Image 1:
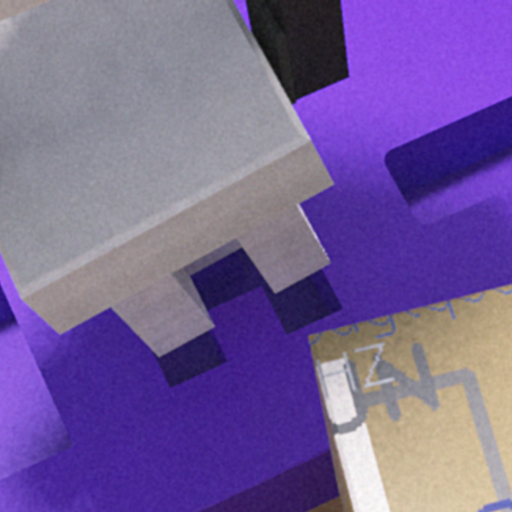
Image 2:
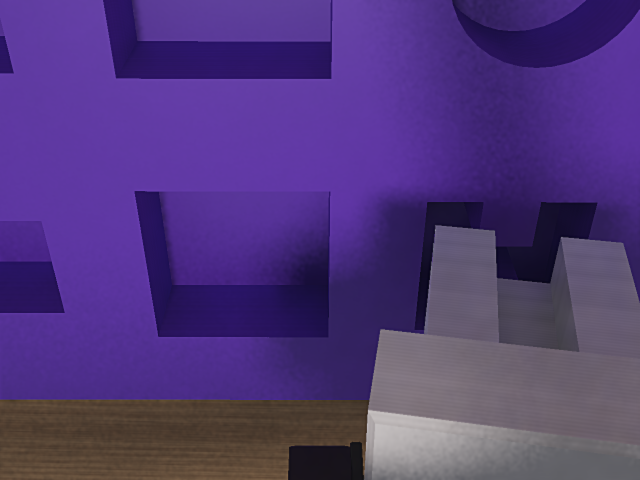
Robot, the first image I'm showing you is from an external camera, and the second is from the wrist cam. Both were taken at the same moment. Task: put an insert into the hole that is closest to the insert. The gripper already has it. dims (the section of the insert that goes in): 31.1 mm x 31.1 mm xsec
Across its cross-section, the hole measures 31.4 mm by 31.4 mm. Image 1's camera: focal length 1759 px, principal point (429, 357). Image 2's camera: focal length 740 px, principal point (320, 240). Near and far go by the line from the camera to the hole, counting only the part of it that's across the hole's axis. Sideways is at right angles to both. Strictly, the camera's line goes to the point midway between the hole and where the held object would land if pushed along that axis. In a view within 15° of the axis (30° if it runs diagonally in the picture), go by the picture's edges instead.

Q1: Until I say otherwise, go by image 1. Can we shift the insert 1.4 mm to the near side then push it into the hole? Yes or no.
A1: No. Swing the insert's back end 10° right and 2° to the far side, pivoting on its leading end. Then make that move, and guide it straight in.
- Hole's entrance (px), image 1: (219, 272)
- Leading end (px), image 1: (207, 235)
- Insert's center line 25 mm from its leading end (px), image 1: (159, 171)
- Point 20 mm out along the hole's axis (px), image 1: (202, 215)
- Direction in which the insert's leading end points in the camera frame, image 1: [0.17, 0.32, 0.93]
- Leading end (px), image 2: (513, 299)
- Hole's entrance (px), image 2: (500, 270)
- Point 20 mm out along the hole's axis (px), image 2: (523, 339)
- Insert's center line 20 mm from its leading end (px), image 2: (518, 378)
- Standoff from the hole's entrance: 10.8 mm
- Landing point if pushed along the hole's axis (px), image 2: (501, 264)
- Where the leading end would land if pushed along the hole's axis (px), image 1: (216, 265)

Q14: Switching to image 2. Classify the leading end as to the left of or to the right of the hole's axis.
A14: Right

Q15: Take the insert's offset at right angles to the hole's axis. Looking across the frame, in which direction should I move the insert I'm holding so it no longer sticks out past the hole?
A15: To the left.

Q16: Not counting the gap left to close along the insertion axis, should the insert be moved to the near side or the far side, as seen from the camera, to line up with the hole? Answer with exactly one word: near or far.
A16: far
